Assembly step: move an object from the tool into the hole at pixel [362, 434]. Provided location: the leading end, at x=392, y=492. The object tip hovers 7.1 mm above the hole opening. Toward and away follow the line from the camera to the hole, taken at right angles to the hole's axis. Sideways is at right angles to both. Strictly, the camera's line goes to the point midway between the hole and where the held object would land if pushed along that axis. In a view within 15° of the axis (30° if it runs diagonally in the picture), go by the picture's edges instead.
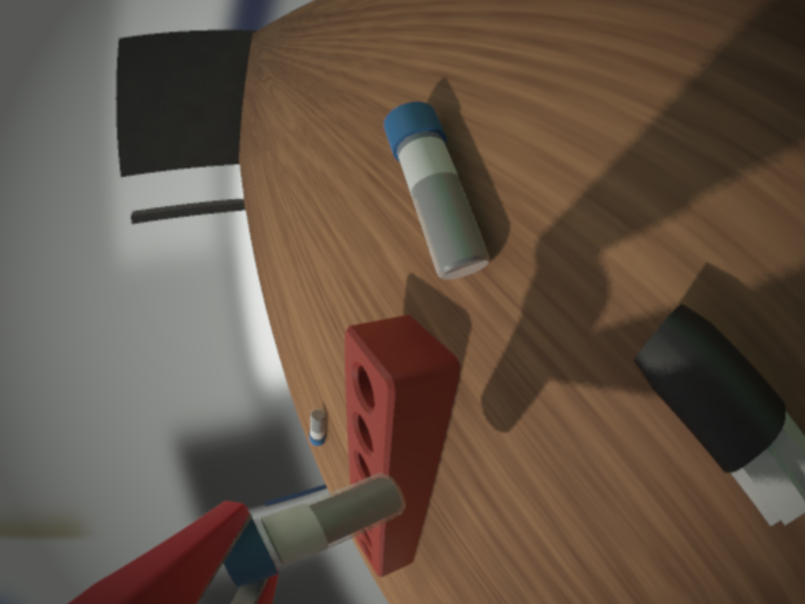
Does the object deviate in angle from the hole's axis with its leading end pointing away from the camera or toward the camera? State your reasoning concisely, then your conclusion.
If it were straight, the object would be seen about 73° from end-on
It's seen about 65° from end-on
Its rear end leans 73 - 65 = 8° toward the camera, so its leading end points away from the camera
=> Away
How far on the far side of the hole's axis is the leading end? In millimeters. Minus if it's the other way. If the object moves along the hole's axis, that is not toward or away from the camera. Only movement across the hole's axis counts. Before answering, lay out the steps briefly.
Leading end at x=392, y=492, hole at x=362, y=434
Gap along the axis ≈ 7.1 mm
Pushed straight in, it lands at x=412, y=483
Its miss has a component of 26.8 px toward the camera
Scale that way ≈ 0.91 px/mm
Offset = 26.8 / 0.91 = 29.5 mm
=> -29.5
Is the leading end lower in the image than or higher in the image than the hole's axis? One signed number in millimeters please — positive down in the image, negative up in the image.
22.2
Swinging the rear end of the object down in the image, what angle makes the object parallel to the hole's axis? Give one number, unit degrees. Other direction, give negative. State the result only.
-2
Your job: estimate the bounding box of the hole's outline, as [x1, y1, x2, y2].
[354, 415, 371, 452]
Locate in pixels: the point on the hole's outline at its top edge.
x=355, y=415
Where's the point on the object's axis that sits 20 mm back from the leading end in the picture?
x=331, y=519
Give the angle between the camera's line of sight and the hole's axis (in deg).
74
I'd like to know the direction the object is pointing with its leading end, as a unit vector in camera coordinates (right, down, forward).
[0.74, -0.10, 0.66]
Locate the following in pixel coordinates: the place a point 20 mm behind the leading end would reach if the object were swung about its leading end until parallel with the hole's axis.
x=328, y=516
